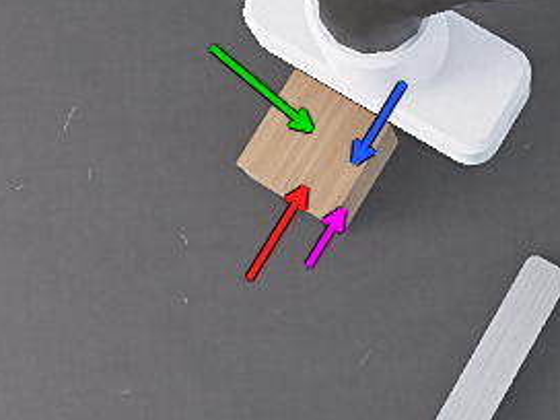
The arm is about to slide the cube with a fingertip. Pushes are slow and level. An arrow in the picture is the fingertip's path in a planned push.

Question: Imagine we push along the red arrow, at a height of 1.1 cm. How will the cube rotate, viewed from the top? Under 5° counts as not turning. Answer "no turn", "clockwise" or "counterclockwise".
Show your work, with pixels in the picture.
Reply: The push goes from (249, 277) to (303, 189).
In the picture, it goes mostly up.
The center of mass is at (320, 152). Projected to the push's height, it's at (323, 157).
The push's line passes through the center of mass.
Pushing up, through the center of mass, slides it with almost no turn.
Answer: no turn
